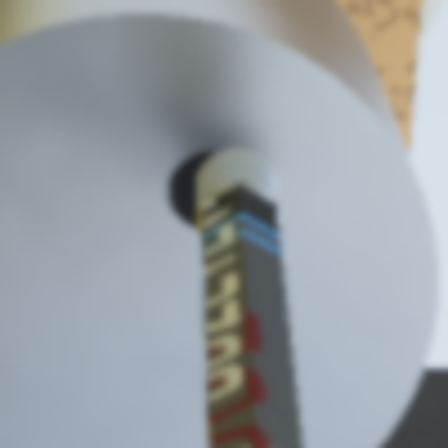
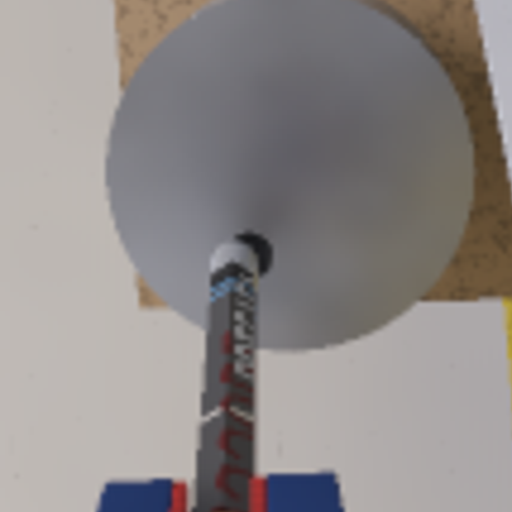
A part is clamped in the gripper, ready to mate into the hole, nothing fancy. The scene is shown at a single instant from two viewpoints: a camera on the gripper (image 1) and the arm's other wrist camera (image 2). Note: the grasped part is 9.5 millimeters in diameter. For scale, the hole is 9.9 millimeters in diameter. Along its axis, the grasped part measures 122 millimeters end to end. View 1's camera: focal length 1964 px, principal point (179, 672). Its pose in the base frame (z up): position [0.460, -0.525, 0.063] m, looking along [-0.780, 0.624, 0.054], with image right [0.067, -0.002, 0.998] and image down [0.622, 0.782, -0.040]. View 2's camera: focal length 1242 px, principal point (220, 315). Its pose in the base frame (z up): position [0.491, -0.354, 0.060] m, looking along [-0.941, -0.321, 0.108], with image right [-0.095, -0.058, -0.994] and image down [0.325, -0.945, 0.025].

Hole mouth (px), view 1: (209, 191)
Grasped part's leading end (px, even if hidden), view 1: (236, 184)
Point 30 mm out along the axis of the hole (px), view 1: (231, 313)
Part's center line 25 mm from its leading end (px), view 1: (242, 269)
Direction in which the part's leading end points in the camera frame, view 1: [0.00, -0.56, 0.83]
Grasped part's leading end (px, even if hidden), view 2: (234, 261)
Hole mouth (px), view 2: (249, 256)
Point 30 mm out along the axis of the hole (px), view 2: (237, 301)
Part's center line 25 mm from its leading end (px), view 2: (232, 308)
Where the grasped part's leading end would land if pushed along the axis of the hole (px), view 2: (234, 260)
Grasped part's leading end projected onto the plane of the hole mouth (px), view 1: (236, 182)
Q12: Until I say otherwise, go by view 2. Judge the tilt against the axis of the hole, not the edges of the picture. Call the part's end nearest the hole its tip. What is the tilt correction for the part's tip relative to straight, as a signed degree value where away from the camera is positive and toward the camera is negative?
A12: +3°
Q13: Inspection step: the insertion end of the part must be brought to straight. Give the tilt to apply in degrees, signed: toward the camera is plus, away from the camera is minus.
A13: -3°
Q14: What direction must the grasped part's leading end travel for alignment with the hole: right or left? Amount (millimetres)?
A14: 2.7 mm right
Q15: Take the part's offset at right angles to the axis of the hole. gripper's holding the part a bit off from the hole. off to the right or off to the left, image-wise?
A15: to the left
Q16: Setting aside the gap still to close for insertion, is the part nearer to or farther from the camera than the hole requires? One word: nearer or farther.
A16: farther
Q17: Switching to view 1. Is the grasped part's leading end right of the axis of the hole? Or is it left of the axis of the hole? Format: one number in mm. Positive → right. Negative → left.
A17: 3.3
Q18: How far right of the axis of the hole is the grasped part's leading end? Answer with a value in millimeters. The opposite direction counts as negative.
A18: 3.3
